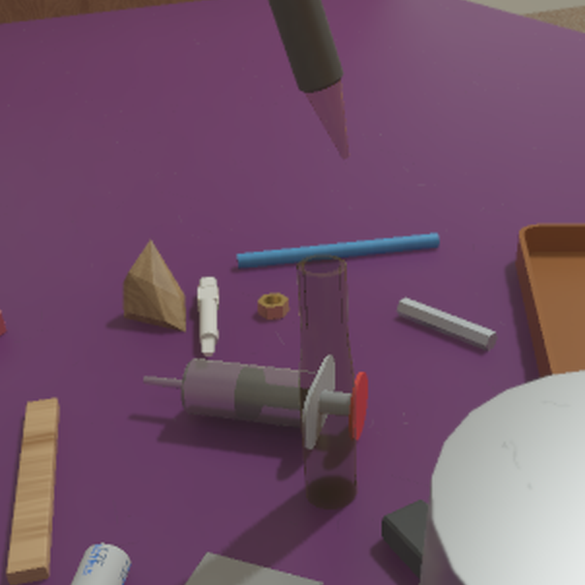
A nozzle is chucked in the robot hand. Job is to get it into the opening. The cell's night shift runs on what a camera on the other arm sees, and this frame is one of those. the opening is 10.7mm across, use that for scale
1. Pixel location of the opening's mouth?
[321, 264]
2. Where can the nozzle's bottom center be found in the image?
[345, 157]
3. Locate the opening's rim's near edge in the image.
[321, 273]
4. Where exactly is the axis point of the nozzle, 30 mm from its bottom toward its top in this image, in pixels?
[309, 46]
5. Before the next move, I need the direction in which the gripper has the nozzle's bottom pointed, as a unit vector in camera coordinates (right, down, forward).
[0.31, 0.77, 0.55]
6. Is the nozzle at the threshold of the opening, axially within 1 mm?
No
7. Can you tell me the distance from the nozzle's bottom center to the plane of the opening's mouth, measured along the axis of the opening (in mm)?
28.3 mm
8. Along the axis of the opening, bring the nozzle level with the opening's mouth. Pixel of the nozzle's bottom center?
[348, 253]
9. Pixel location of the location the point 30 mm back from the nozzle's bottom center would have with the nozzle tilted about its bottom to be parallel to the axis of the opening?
[343, 39]
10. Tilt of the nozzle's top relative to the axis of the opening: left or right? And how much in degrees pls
Left, 16°
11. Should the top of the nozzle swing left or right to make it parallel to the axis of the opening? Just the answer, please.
Right
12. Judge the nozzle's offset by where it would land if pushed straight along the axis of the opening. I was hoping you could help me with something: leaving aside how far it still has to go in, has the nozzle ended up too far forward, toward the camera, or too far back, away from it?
back
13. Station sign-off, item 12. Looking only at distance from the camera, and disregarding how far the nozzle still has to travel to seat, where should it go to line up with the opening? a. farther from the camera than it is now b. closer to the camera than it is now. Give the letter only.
b
